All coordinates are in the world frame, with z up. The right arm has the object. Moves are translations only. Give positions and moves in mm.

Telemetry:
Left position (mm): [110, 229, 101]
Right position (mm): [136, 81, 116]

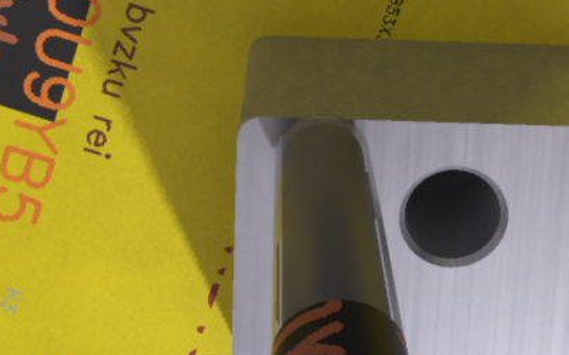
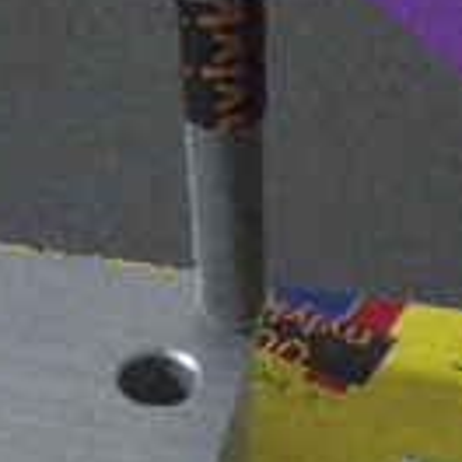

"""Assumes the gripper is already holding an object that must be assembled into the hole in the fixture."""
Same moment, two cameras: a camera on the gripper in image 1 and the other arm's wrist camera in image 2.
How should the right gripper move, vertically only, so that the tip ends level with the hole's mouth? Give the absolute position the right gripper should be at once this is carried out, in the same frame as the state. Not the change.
[136, 81, 114]
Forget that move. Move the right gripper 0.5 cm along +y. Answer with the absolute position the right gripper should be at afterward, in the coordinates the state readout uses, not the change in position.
[136, 86, 116]
